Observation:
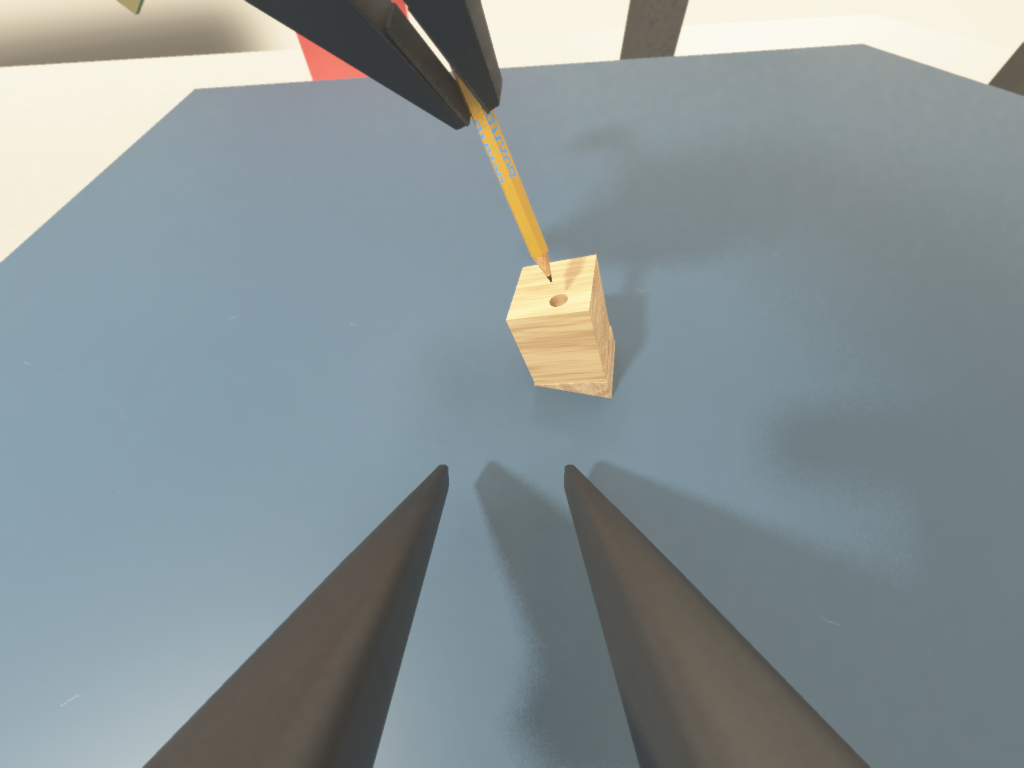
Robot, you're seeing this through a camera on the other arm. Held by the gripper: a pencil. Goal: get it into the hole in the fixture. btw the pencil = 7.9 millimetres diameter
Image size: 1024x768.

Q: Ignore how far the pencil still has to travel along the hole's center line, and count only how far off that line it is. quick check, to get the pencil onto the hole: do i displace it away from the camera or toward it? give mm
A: away from the camera, 1.2 mm

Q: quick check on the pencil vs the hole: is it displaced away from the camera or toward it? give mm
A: toward the camera, 1.2 mm

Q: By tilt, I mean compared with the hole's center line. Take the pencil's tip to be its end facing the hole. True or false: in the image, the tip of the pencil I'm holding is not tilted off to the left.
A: True

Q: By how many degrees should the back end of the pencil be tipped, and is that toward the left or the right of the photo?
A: 5°, toward the right.

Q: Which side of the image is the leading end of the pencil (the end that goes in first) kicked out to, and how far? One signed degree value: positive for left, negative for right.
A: -5°

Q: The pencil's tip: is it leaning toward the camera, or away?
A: toward

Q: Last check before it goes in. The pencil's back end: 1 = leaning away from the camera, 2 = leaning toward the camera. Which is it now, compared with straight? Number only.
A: 1

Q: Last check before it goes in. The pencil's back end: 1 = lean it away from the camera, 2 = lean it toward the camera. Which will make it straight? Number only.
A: 2
